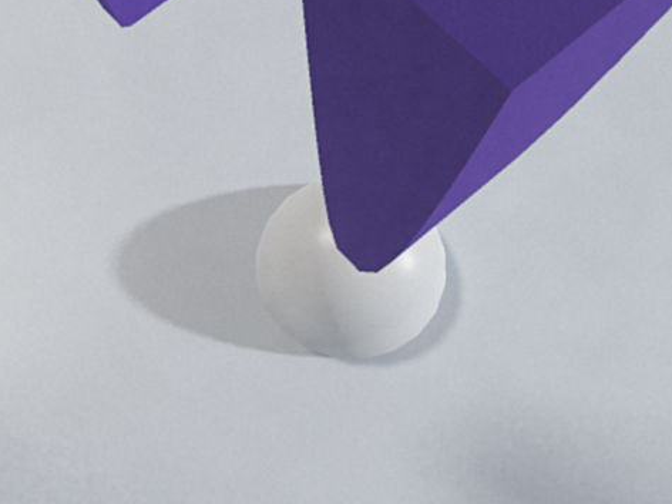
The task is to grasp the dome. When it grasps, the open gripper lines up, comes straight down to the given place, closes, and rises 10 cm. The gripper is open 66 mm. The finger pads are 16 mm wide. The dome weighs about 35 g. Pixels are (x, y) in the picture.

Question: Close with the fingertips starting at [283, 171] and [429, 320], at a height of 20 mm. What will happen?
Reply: It slips out of the fingers as they lift.
